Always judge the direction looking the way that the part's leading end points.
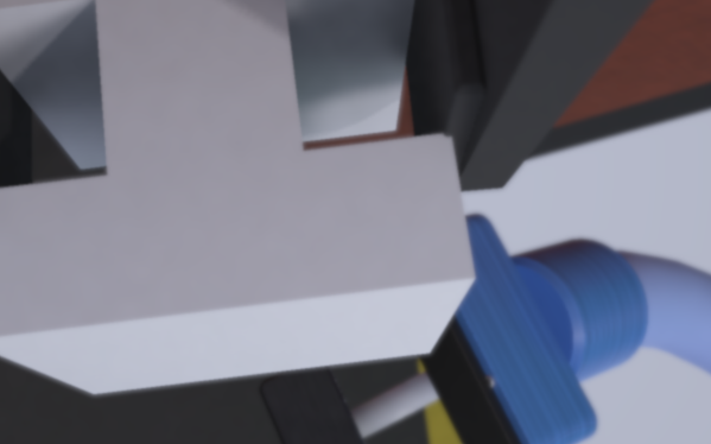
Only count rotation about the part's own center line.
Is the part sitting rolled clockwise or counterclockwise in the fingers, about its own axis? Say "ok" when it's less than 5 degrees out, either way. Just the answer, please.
ok
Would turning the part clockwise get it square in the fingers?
Yes
